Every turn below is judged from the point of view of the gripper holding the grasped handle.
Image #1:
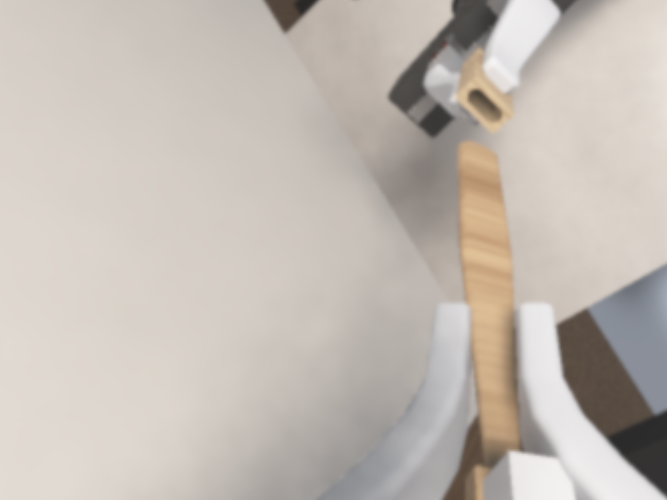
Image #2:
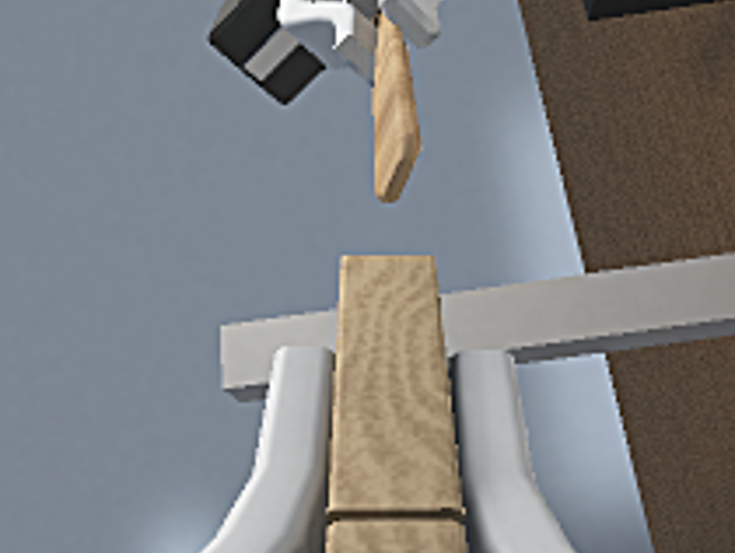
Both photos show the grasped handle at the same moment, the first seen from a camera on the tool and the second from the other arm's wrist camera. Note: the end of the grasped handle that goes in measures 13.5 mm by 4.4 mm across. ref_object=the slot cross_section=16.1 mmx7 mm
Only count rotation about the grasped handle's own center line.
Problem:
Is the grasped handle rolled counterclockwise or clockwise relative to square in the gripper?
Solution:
clockwise

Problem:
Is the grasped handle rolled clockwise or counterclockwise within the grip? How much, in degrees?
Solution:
24° clockwise
